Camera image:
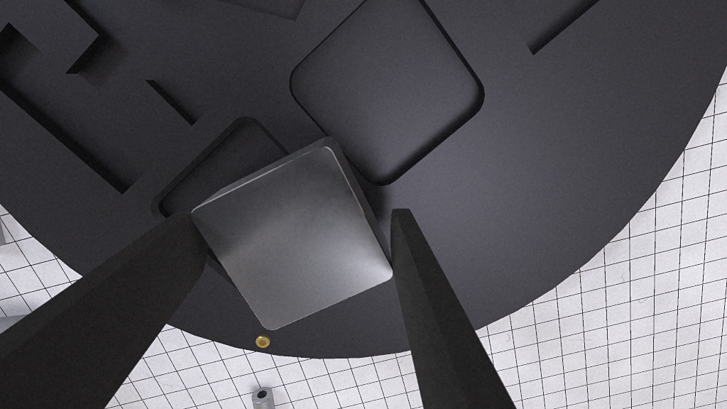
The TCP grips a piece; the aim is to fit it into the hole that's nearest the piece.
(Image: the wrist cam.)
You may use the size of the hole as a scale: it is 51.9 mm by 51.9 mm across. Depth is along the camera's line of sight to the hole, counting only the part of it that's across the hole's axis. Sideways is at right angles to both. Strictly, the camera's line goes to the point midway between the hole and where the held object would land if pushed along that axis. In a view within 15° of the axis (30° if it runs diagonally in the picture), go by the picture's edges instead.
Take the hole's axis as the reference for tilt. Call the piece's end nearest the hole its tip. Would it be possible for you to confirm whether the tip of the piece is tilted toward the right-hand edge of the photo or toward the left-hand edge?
It is tilted toward the right-hand edge.
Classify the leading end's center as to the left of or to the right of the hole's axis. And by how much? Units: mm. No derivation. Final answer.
19.8 mm right
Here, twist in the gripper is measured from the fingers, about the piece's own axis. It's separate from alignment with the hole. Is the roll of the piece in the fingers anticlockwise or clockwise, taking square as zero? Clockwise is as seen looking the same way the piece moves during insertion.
anticlockwise
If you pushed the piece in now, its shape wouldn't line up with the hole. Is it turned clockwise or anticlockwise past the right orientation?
It's turned clockwise past it.
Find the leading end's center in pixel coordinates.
x=305, y=220
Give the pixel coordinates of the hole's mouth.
x=249, y=214
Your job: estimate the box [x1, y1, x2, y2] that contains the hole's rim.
[150, 116, 345, 296]
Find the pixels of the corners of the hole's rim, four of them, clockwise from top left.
x=150, y=209, x=247, y=116, x=345, y=219, x=252, y=296
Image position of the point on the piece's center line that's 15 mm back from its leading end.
x=299, y=235
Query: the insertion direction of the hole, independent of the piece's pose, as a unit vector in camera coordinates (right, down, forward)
[-0.05, -0.33, 0.94]
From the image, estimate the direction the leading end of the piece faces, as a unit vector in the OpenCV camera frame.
[-0.02, -0.31, 0.95]
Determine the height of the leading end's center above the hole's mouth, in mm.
1.4
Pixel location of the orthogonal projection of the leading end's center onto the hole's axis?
x=249, y=215
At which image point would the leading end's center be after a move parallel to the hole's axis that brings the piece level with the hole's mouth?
x=305, y=219
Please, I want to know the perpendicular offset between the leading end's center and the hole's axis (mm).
21.3
